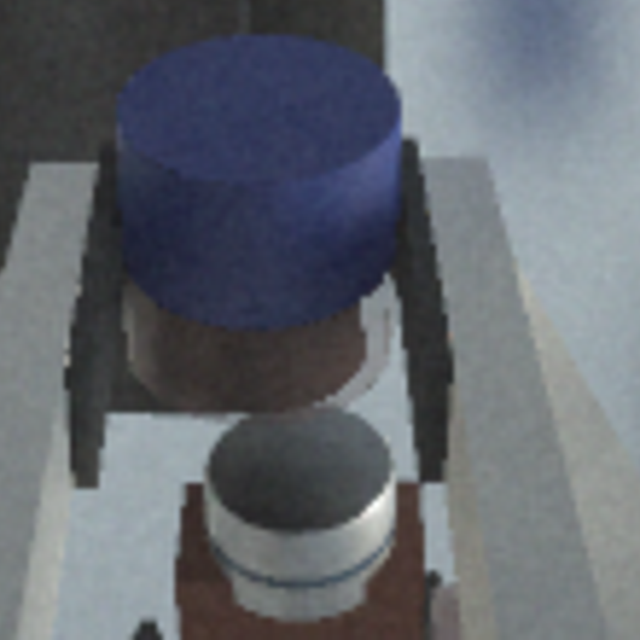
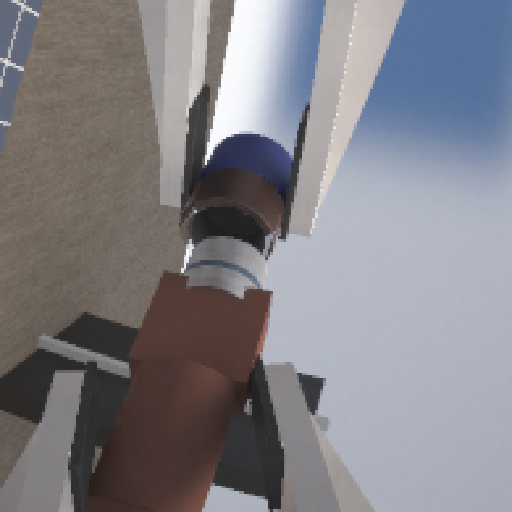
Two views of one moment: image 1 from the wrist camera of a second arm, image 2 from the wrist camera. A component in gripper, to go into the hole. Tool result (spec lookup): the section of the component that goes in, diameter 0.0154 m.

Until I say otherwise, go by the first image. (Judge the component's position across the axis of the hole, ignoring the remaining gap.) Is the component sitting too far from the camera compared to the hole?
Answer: No

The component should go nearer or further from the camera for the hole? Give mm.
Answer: Further, 4 mm.

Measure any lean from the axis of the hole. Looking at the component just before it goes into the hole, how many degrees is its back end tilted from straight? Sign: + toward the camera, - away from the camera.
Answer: -6°

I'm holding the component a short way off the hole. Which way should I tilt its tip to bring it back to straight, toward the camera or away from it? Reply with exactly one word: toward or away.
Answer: away

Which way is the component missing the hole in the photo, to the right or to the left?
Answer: It's missing it to the right.

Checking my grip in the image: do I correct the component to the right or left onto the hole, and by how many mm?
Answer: Left, 3 mm

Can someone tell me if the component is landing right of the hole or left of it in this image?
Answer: It's landing right of it.
